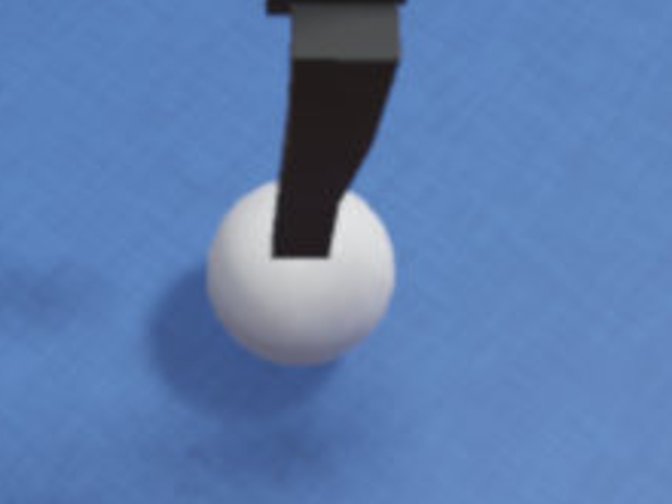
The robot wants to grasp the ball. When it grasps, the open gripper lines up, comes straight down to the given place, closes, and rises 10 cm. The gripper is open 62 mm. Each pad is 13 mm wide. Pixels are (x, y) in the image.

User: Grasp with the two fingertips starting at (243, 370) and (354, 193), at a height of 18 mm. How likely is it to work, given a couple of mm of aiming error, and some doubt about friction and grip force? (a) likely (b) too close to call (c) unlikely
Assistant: a
